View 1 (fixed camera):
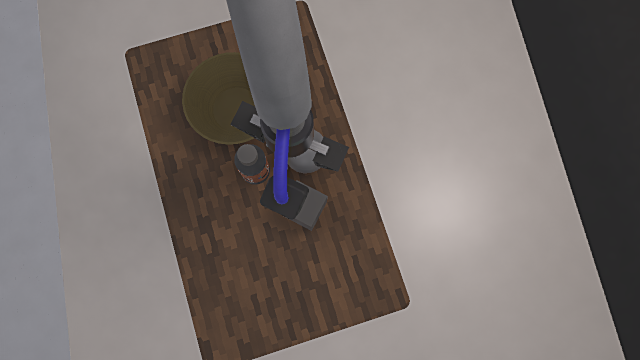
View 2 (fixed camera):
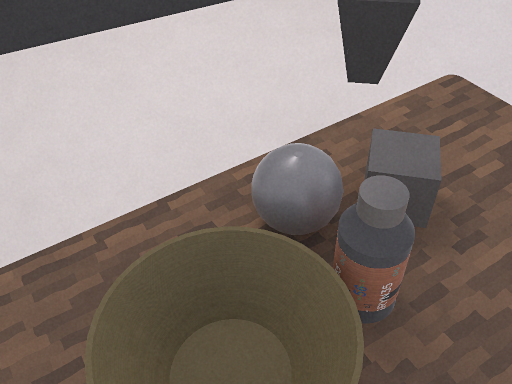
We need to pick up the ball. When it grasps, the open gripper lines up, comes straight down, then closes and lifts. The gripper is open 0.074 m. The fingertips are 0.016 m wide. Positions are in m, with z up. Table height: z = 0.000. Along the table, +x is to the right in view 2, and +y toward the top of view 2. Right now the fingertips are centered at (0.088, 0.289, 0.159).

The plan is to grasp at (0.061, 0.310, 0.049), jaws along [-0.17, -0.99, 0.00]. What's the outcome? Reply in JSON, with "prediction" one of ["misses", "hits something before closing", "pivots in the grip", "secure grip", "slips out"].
{"prediction": "hits something before closing"}
